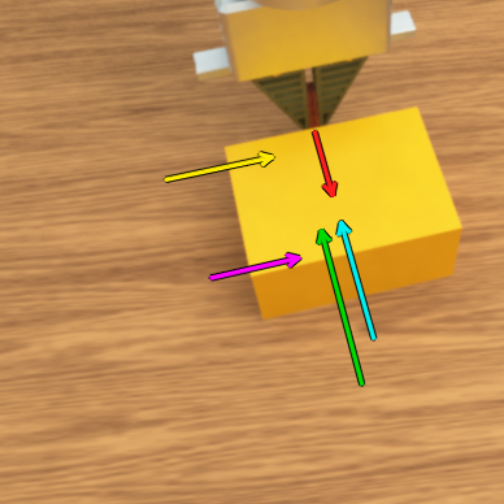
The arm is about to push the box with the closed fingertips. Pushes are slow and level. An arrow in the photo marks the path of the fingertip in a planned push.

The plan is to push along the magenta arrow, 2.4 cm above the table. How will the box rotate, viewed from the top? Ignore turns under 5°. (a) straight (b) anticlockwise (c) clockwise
b
